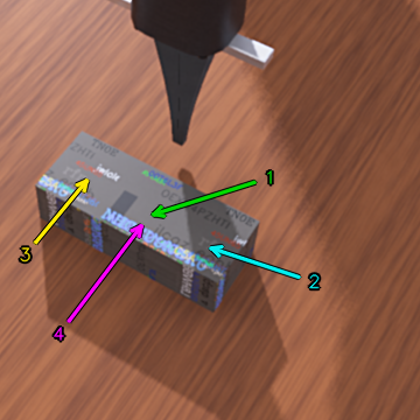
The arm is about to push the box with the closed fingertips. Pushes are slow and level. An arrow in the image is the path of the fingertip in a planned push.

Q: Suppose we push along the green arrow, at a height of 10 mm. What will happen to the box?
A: It slides along with almost no turn.
